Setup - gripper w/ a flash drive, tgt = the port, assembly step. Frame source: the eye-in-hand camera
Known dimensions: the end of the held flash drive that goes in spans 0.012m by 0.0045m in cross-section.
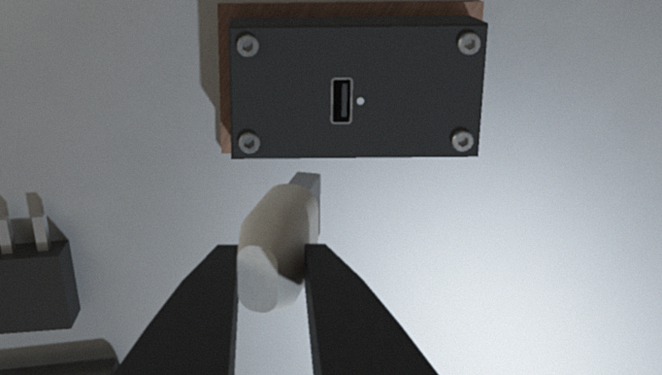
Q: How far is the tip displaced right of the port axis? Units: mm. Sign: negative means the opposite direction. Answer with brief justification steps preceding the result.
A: Tip at [308, 203], port at [341, 101]
Gap along the axis ≈ 81.3 mm
Pushed straight in, it lands at [291, 103]
Its miss has a component of 49.6 px left
Scale that way ≈ 3.47 px/mm
Offset = 49.6 / 3.47 = 14.3 mm
=> -14.3
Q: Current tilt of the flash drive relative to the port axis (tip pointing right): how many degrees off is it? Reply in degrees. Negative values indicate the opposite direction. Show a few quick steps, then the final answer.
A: Tip at [308, 203]
30 mm back along its center line: [259, 275]
If it were straight, that would be at [321, 277]
The difference has a component of 60.8 px left
At about 6.91 px/mm, that's 60.8 / 6.91 = 8.8 mm
Its tail end leans asin(8.8 / 30) = 17° that way, so its tip points right
=> 17
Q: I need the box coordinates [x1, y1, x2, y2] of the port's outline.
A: [332, 79, 351, 122]
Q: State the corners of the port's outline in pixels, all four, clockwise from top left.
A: [333, 79], [351, 79], [350, 122], [332, 122]
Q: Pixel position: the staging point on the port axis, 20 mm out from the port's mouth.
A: [349, 117]
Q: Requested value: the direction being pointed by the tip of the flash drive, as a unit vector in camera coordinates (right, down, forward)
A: [0.30, -0.28, 0.91]
